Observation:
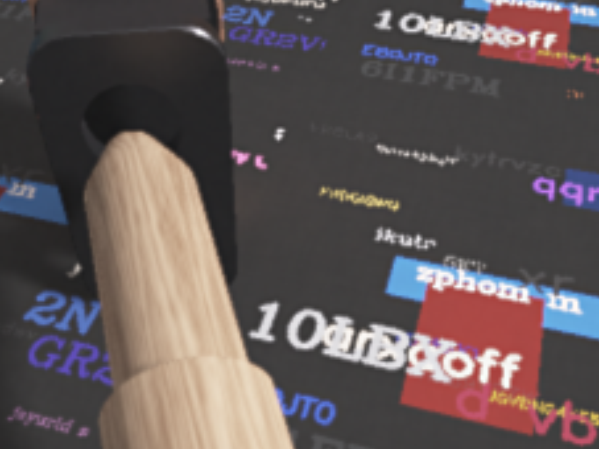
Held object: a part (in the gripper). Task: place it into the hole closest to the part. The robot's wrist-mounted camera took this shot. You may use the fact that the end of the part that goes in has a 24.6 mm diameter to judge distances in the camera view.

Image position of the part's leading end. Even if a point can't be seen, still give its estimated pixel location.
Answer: (132, 154)

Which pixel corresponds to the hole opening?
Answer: (133, 129)

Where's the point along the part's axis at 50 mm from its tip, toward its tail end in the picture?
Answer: (167, 315)

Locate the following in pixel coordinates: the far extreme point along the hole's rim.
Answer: (134, 169)

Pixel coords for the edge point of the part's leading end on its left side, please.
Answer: (104, 156)

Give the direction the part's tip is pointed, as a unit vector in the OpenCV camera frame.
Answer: [-0.24, -0.78, 0.58]

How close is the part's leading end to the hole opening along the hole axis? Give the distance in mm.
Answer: 17 mm

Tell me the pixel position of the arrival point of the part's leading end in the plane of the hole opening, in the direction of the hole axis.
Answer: (131, 112)

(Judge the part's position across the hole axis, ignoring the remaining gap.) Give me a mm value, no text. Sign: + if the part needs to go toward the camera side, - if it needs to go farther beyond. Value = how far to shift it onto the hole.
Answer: -5

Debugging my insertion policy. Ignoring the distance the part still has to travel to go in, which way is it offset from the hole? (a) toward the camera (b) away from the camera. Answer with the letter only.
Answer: a

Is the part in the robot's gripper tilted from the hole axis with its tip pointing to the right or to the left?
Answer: Left

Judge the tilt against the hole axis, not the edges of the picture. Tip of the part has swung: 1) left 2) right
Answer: 1
